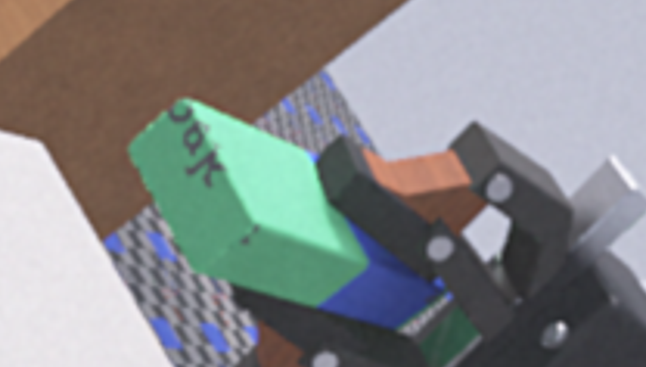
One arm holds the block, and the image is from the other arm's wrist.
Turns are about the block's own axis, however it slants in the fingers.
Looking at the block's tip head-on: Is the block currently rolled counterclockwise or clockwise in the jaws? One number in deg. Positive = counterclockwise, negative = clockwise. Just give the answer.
-9
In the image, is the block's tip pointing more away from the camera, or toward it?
toward
